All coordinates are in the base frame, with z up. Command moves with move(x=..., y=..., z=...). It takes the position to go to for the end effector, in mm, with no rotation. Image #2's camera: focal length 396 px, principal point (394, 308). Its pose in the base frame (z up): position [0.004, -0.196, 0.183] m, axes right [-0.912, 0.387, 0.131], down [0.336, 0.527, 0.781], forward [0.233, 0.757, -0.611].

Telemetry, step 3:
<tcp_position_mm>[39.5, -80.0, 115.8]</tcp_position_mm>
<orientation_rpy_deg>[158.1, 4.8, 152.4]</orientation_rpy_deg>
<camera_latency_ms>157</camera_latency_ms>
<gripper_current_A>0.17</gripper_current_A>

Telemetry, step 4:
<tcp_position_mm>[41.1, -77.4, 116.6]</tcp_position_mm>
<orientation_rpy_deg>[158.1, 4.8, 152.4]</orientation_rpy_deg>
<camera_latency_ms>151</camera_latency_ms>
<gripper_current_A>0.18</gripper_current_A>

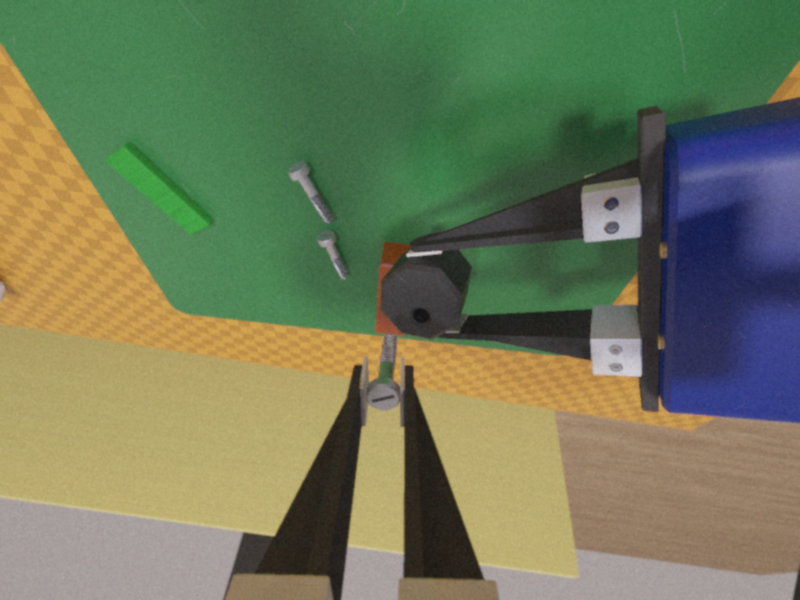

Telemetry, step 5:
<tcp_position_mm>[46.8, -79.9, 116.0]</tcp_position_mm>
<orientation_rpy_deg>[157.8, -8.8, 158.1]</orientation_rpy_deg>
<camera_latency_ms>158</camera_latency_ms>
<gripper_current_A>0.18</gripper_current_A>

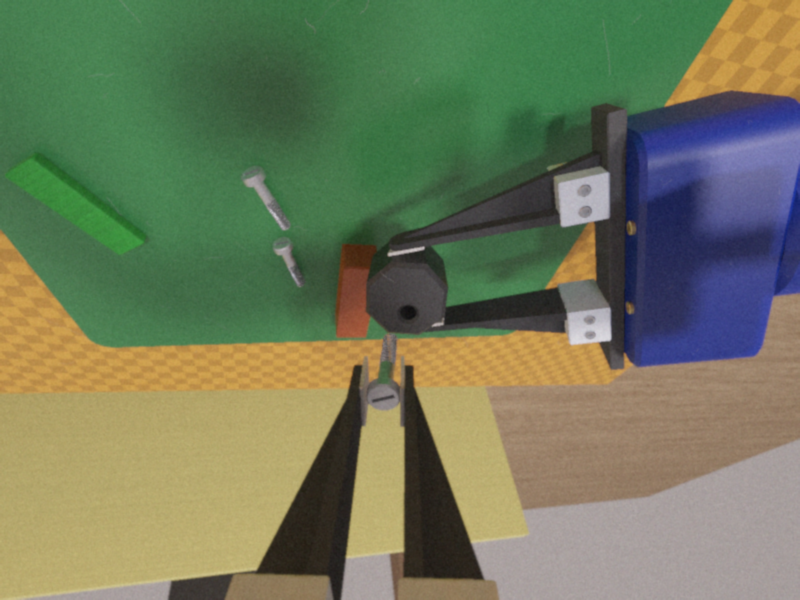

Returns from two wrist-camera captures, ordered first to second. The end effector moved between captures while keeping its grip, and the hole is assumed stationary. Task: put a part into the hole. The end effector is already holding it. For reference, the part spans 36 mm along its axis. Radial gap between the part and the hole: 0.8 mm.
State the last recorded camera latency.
158 ms
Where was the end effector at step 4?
[41.1, -77.4, 116.6]
